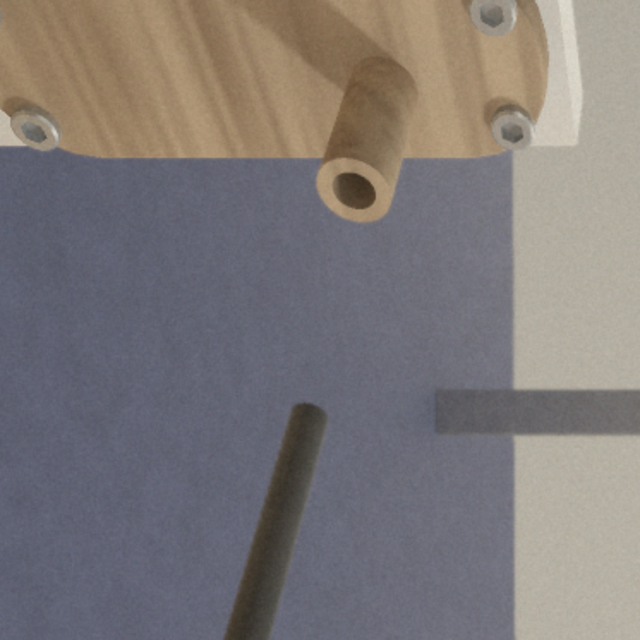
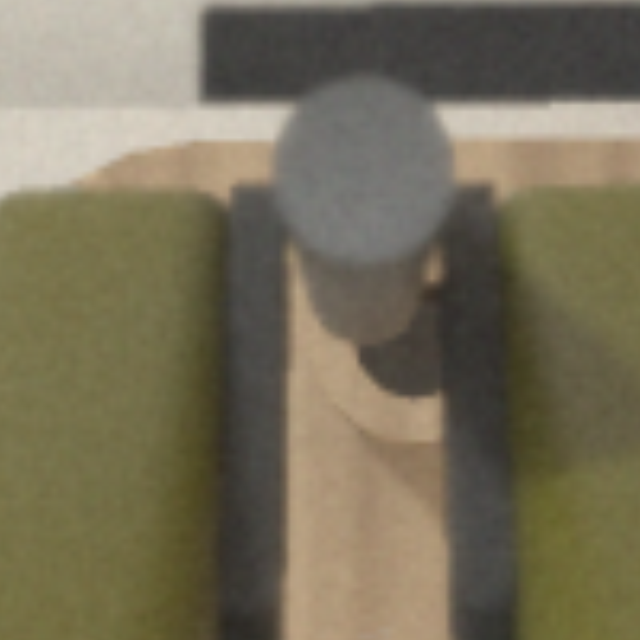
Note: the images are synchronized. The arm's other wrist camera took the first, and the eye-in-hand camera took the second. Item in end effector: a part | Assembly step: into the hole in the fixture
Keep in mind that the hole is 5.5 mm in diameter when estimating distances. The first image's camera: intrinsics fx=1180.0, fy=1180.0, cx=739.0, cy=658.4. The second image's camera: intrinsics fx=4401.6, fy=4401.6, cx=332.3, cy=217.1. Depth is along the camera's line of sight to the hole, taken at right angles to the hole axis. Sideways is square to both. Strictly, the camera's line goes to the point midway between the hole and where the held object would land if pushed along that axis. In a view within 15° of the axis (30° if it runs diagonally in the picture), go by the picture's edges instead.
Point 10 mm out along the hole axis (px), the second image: [416, 330]
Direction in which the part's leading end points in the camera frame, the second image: [0.01, 0.06, 1.00]
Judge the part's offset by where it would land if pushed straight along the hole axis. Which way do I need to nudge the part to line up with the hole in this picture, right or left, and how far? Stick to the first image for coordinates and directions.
Left, 2 mm
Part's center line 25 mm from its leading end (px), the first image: [258, 596]
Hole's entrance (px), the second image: [414, 338]
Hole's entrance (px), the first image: [354, 191]
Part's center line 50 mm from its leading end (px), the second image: [363, 204]
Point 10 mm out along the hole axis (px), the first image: [339, 239]
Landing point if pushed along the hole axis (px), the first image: [372, 194]
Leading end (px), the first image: [309, 416]
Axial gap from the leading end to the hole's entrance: 40 mm
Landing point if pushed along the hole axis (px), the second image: [364, 327]
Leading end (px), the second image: [364, 289]
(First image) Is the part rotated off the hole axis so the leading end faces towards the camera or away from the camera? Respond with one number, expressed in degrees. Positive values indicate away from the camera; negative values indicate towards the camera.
0
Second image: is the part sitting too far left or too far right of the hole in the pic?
too far left
